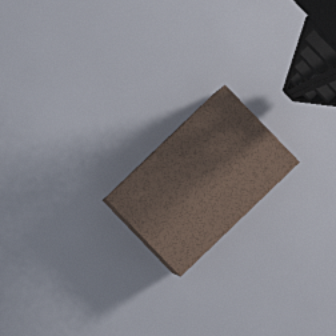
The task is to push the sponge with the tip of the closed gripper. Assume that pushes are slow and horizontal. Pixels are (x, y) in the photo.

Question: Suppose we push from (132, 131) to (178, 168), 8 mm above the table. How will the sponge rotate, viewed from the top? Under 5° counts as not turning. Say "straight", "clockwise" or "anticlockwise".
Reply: straight
